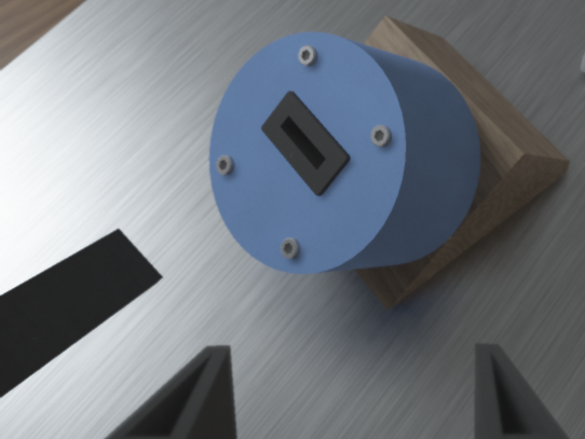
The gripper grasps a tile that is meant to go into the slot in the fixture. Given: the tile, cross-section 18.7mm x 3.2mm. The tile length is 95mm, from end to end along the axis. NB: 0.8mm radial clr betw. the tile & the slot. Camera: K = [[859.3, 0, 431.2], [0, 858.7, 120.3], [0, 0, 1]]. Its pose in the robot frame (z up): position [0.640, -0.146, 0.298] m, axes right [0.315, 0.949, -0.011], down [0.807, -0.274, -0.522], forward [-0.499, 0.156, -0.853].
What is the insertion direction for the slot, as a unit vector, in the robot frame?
[-0.21, 0.56, -0.80]

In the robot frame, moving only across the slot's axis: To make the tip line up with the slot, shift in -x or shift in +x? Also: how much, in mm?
-x, 15.9 mm

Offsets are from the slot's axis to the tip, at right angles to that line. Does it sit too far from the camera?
Yes.

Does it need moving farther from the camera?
No.

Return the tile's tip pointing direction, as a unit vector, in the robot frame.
[-0.57, 0.40, -0.72]

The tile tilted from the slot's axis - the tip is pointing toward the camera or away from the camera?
Away

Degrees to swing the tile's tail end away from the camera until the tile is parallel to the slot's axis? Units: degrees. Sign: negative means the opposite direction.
16

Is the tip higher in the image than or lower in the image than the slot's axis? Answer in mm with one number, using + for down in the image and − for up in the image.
34.4

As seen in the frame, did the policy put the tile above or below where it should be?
Below

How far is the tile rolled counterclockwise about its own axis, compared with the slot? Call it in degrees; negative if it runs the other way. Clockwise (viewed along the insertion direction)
-9

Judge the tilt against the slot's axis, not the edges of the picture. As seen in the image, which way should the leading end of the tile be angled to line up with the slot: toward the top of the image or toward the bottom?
bottom
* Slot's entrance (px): (302, 142)
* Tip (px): (138, 255)
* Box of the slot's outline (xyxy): [279, 115, 326, 170]
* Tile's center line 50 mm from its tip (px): (19, 332)
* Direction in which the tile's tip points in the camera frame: [0.21, -0.20, 0.96]
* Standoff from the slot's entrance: 38.8 mm
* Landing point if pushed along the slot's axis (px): (231, 250)
